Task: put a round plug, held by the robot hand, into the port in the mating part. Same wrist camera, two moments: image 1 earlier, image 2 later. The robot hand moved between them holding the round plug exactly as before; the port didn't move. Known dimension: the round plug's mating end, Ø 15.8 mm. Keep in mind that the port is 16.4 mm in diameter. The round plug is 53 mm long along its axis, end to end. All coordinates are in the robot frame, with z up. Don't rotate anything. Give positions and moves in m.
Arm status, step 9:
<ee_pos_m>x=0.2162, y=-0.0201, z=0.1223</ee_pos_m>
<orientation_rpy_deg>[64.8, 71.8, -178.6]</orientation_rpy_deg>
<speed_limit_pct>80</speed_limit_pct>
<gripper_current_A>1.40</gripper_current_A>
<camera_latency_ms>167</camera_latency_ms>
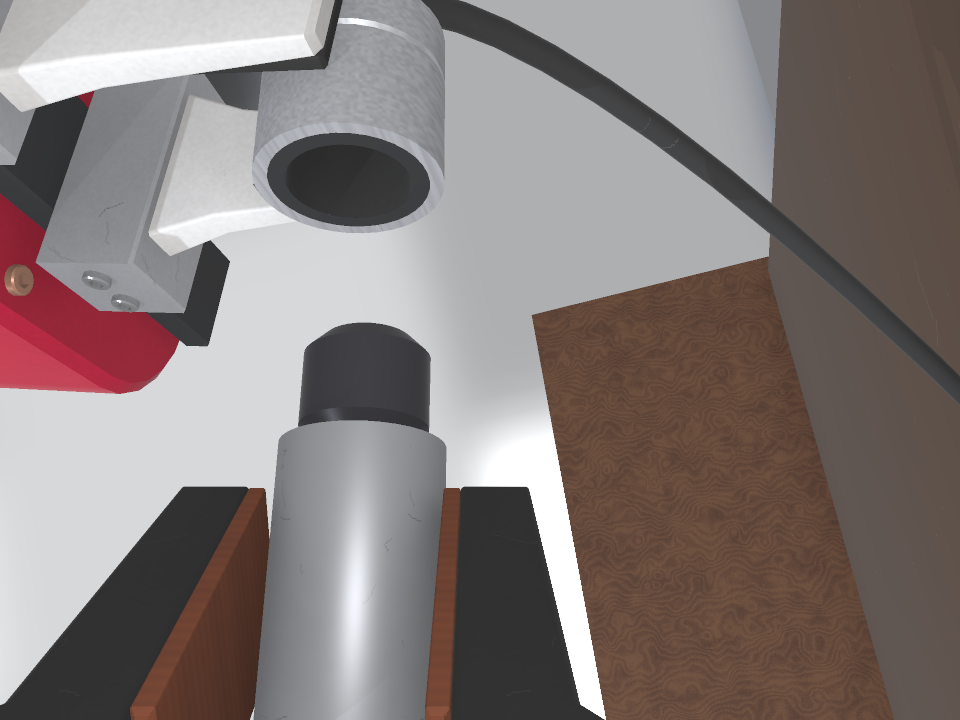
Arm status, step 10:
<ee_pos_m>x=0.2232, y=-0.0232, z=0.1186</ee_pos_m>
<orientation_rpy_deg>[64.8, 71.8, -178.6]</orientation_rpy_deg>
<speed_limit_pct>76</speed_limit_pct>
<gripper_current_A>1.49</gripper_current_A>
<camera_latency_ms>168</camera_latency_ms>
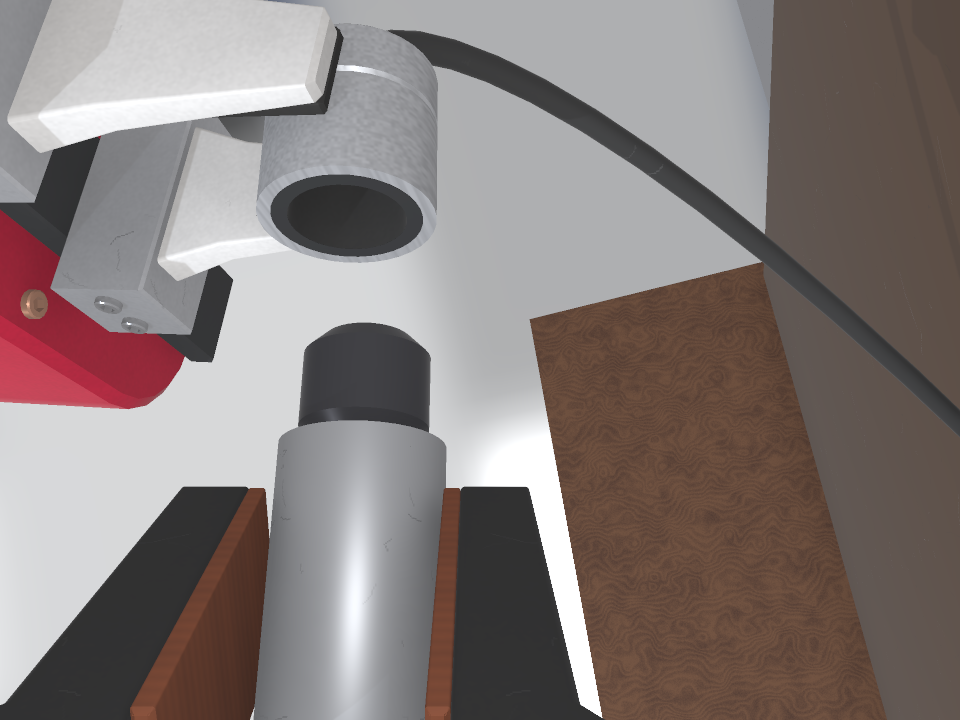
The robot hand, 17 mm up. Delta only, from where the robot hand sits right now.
x=0.0000, y=0.0000, z=0.0170
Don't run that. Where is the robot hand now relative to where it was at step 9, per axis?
x=0.0070, y=-0.0031, z=-0.0037
